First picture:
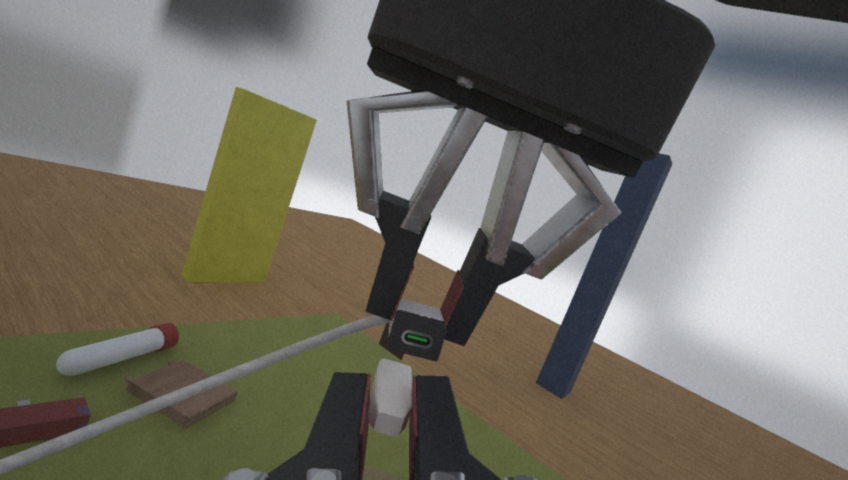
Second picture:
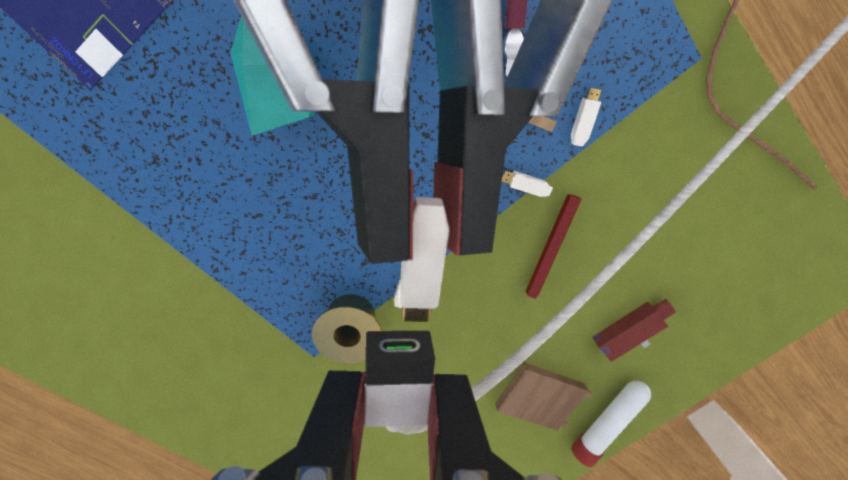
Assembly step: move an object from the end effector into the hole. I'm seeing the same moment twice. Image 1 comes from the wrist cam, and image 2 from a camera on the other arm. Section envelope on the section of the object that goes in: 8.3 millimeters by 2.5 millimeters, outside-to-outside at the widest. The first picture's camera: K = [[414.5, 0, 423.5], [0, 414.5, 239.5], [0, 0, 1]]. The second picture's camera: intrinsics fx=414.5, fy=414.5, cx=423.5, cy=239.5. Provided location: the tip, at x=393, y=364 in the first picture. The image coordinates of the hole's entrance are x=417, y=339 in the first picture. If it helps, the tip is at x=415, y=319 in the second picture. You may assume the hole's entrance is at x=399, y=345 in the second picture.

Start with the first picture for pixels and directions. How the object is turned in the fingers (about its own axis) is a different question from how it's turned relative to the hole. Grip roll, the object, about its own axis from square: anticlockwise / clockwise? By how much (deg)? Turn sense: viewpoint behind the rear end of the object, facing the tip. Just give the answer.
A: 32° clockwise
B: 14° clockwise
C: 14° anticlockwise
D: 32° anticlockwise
B

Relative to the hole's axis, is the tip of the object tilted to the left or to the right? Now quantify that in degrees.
right, 1°

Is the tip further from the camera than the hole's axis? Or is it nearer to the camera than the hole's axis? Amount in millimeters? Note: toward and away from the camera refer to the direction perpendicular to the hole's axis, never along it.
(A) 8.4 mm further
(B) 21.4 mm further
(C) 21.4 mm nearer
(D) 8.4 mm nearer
A

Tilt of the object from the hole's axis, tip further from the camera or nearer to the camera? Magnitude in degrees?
further, 1°

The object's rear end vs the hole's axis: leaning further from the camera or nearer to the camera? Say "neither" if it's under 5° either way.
neither

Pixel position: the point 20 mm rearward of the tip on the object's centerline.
x=391, y=392

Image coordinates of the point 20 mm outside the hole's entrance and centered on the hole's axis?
x=420, y=364

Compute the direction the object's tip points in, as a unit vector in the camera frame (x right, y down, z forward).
[-0.04, -0.11, 0.99]

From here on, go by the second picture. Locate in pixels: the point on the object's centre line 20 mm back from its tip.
x=422, y=259

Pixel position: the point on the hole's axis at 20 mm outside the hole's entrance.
x=403, y=281

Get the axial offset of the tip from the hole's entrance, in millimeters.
0.2 mm

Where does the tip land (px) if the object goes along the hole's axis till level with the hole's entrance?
x=415, y=320

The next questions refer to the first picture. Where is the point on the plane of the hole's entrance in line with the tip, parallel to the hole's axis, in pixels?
x=393, y=364

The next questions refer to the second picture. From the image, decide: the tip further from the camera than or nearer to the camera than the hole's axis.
further

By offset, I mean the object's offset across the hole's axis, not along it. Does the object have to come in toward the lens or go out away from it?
in
